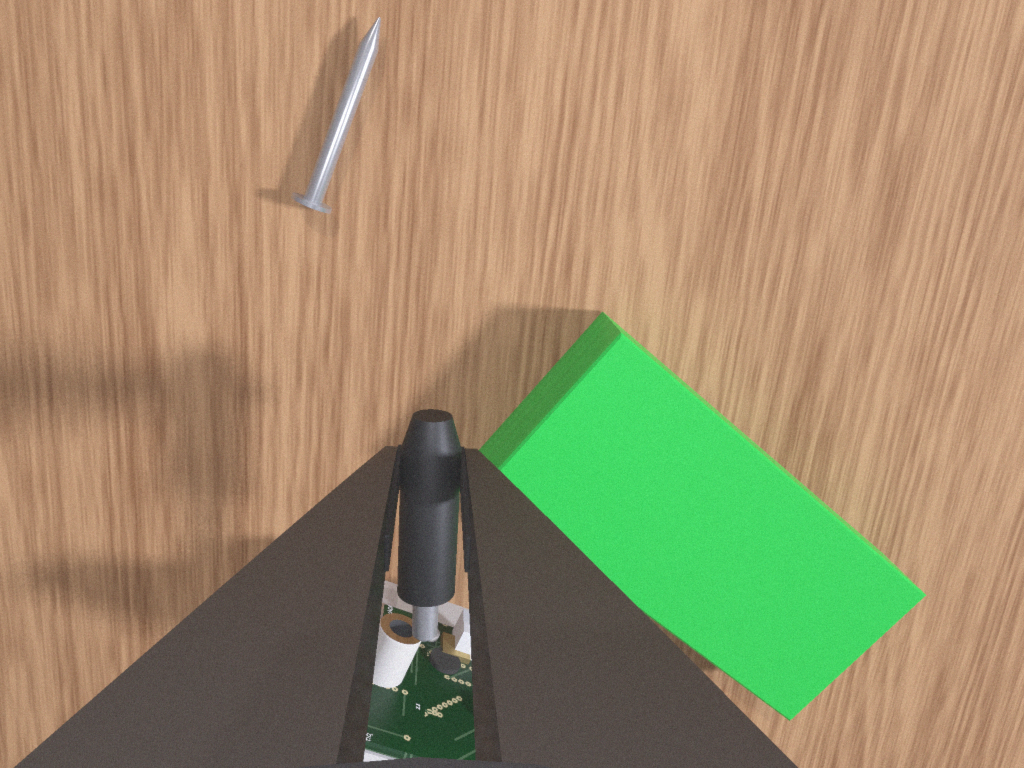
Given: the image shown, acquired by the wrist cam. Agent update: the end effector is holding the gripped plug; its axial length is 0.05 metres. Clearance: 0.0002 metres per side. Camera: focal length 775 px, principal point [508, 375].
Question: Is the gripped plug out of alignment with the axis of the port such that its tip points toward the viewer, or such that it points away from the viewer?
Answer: away

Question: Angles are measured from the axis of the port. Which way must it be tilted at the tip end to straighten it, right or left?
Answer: left

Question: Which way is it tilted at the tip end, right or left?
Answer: right

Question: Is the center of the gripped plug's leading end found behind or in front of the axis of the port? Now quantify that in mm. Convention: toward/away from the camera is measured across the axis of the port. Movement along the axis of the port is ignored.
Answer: 5 mm in front
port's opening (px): [401, 628]
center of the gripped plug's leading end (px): [424, 636]
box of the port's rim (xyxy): [389, 619, 414, 637]
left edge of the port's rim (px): [389, 622]
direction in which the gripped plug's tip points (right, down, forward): [-0.06, 0.96, 0.27]
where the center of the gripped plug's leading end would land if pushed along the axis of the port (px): [417, 650]
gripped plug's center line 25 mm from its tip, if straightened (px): [470, 540]
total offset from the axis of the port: 7 mm
